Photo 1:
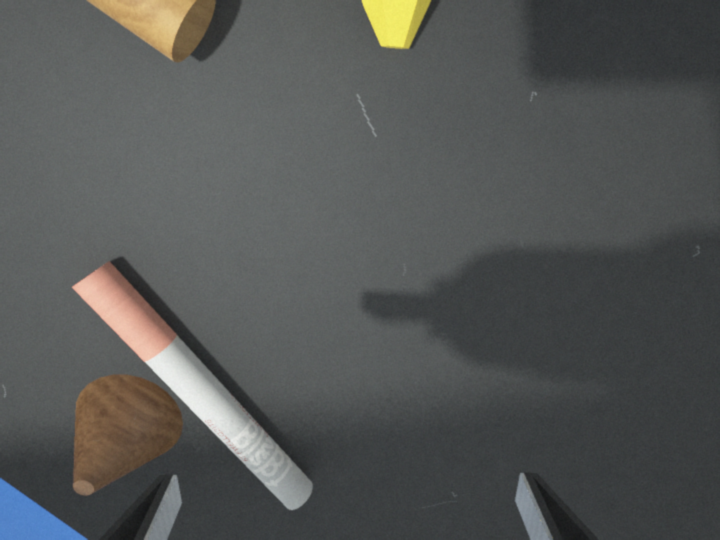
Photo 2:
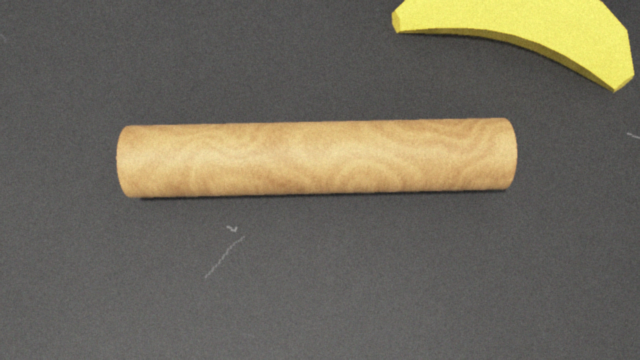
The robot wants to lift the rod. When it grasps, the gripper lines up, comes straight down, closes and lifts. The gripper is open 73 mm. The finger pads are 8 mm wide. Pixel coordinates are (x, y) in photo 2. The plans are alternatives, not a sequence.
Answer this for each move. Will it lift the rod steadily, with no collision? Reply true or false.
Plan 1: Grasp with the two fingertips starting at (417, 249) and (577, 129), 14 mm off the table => false
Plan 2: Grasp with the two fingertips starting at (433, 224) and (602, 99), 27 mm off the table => false
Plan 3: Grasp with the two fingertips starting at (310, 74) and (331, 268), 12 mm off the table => true
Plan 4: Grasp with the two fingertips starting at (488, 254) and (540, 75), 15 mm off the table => false
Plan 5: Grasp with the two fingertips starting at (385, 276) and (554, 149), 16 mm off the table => false
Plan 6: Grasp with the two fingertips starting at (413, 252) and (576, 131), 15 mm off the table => false
